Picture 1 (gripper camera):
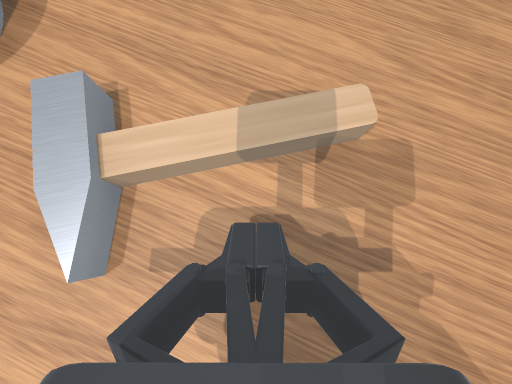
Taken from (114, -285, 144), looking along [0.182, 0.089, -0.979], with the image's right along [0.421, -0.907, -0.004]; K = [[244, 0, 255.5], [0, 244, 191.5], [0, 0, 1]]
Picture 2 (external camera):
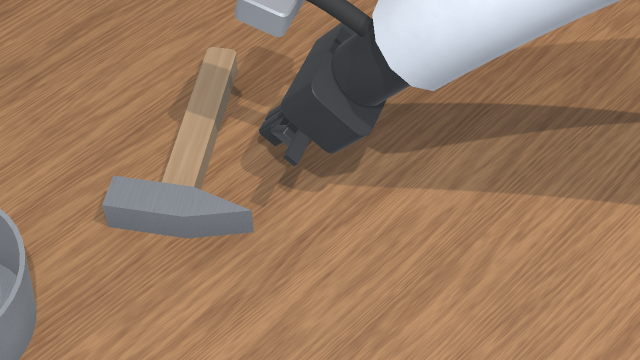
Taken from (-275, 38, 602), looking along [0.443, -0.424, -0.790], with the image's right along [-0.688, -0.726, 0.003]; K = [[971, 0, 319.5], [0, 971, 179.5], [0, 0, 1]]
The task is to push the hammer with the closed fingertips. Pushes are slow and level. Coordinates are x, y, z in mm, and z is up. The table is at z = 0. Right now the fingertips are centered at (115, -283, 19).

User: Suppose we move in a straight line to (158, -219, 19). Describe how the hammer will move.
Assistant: It slides, and turns counterclockwise by about 25° (seen from above).

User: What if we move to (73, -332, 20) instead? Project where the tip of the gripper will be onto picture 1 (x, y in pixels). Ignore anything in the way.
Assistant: (314, 370)

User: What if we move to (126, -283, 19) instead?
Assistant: (264, 219)
